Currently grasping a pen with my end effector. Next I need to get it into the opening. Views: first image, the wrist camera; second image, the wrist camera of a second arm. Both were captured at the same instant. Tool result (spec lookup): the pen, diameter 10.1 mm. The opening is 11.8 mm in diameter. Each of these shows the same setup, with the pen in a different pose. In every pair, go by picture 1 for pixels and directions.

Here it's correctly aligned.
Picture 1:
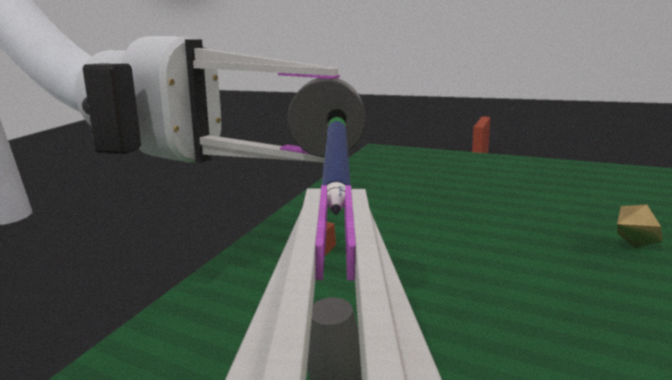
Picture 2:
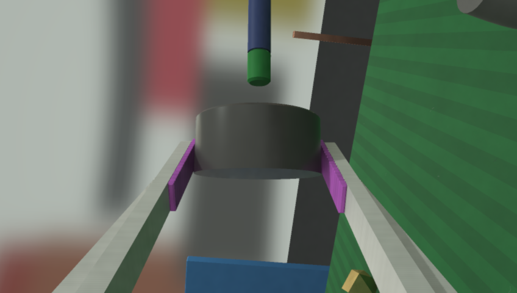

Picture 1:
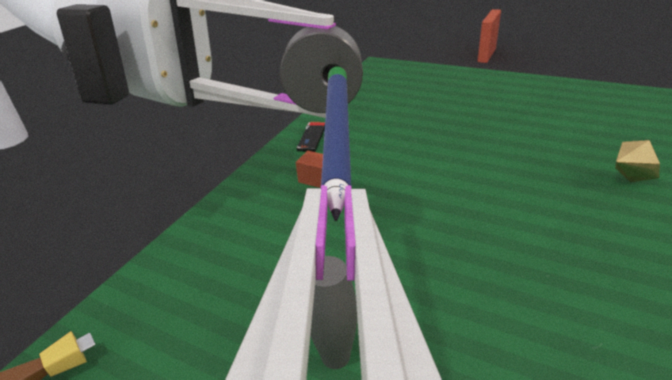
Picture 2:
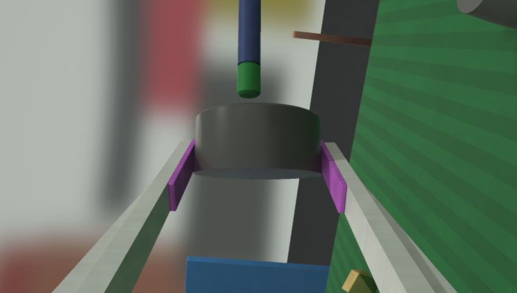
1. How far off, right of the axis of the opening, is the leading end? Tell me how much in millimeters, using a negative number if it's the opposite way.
2.9
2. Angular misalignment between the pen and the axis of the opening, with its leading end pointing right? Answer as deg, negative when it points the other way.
0
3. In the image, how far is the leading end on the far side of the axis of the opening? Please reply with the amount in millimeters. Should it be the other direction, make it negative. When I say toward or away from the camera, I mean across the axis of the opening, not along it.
-4.3
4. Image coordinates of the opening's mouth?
(332, 75)
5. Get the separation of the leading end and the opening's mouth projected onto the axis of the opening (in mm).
12.9 mm

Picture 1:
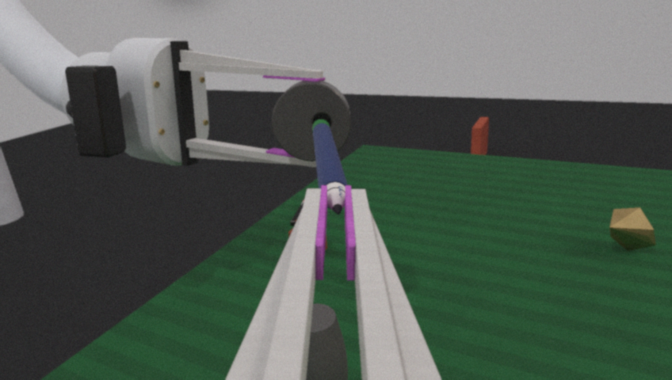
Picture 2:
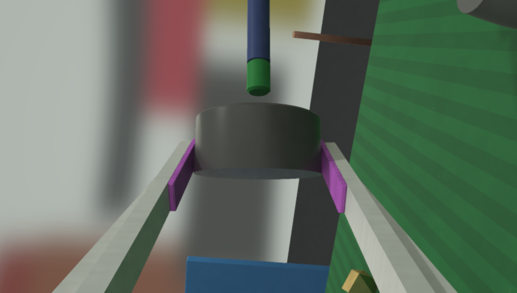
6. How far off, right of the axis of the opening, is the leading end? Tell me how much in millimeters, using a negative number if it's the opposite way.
-0.1
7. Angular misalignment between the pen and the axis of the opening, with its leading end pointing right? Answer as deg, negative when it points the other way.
-4
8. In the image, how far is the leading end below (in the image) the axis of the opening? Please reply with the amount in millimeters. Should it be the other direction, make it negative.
-0.1
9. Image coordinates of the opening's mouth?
(321, 123)
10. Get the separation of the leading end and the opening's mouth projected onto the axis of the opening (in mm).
13.2 mm
